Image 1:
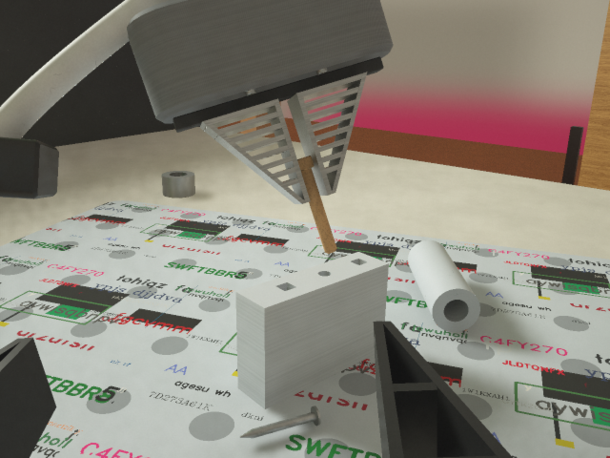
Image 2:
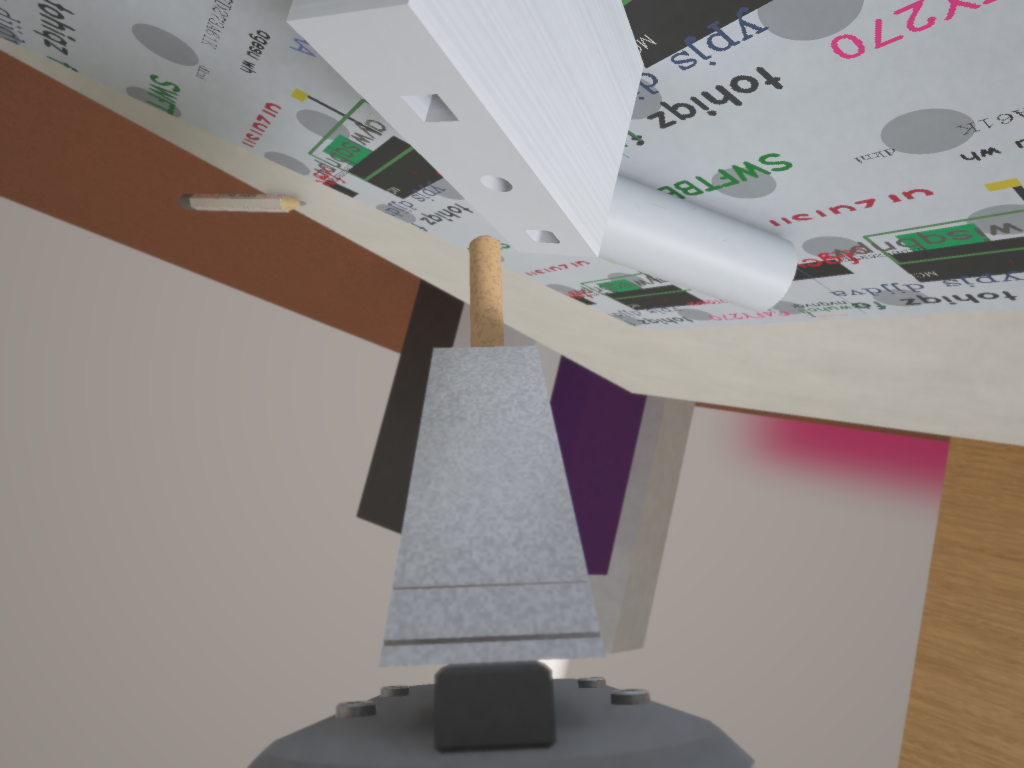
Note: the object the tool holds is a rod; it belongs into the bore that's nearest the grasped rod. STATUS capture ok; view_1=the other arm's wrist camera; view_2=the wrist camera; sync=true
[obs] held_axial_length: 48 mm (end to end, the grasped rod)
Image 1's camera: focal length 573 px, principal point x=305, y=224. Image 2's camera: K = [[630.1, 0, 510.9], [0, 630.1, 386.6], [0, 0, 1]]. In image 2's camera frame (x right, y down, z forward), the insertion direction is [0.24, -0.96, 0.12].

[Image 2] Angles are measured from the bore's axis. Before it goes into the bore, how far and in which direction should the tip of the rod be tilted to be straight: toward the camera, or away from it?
18° toward the camera
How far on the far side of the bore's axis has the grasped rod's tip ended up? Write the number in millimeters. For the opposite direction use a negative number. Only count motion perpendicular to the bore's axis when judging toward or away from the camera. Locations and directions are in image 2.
3.3
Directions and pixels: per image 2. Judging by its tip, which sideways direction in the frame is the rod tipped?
Left
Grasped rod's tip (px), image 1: x=331, y=252
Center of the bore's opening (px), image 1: x=324, y=273
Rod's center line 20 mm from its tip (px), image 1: x=319, y=213
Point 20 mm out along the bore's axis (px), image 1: x=325, y=235
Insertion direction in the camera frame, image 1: [-0.02, 0.95, 0.31]
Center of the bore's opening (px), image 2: x=496, y=183
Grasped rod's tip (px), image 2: x=484, y=241
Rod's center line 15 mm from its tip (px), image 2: x=486, y=307
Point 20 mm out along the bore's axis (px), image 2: x=471, y=278
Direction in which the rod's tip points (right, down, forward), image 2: [-0.04, -0.92, 0.38]
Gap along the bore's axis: 11.0 mm
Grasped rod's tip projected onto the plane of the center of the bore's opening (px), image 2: x=497, y=191
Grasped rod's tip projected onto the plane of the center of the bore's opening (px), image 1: x=330, y=272
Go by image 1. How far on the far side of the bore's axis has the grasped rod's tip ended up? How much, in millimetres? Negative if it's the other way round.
1.3
